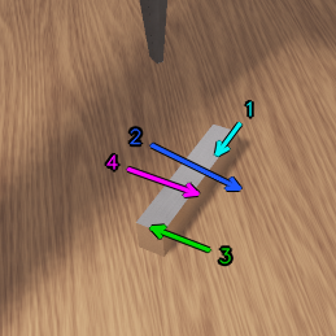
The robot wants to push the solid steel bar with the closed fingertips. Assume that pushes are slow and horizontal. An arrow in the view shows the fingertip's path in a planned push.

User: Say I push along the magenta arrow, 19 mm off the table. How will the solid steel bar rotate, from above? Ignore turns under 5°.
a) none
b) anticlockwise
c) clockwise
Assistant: b
